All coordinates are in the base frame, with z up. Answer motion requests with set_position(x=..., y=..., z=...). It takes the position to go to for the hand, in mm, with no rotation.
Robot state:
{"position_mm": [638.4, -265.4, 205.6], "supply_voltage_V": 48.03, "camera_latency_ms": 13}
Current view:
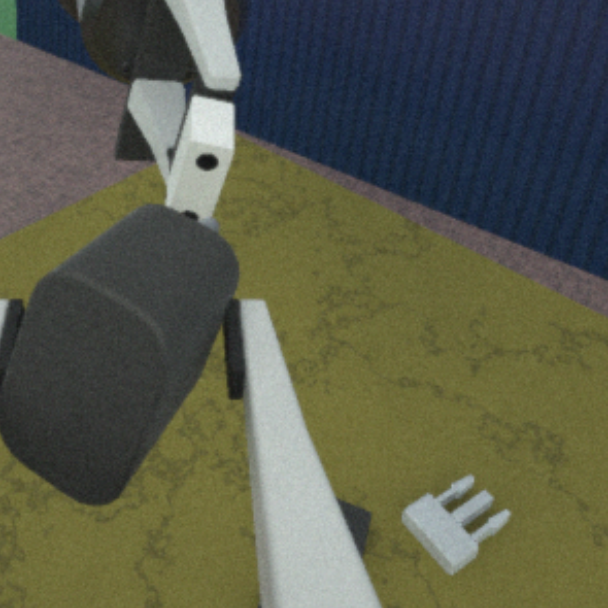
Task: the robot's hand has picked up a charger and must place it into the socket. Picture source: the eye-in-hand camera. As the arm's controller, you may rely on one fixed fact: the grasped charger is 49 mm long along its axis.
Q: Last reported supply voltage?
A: 48.03 V

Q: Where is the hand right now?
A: [638.4, -265.4, 205.6]
